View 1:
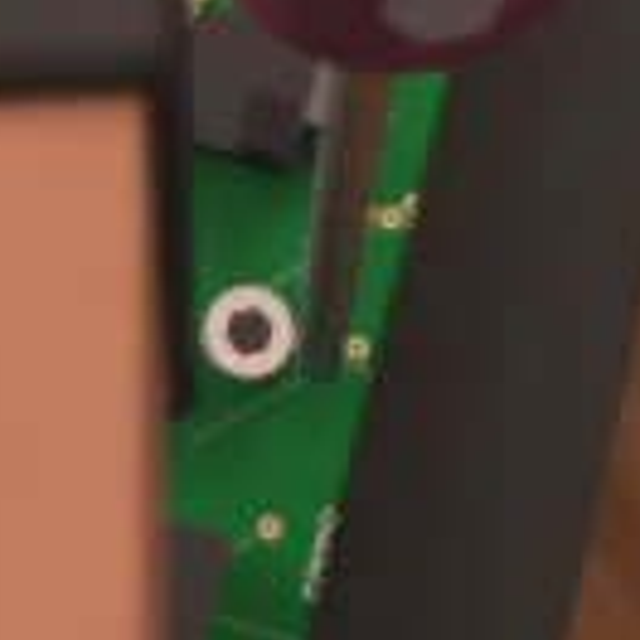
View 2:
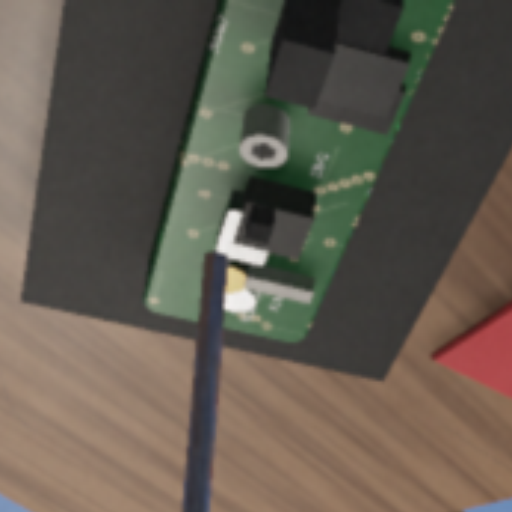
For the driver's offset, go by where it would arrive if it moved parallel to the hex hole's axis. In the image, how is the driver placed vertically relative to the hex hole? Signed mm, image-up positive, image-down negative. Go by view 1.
-3.8 mm
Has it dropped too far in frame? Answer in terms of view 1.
Yes
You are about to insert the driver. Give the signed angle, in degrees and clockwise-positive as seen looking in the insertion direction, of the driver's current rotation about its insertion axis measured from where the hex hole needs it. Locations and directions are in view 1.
-18°
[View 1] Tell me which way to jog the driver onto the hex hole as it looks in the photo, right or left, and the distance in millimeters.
Left, 3.7 millimeters
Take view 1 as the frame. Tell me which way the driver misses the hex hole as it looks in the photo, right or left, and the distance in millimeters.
Right, 3.7 millimeters
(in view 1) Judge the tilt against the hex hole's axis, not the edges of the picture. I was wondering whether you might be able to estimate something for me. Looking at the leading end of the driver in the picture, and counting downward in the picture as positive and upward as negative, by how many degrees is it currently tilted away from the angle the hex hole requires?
+8°
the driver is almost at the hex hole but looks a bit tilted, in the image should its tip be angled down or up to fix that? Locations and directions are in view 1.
its tip should be angled up.
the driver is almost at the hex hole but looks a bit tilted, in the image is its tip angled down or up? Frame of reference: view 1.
its tip is angled down.
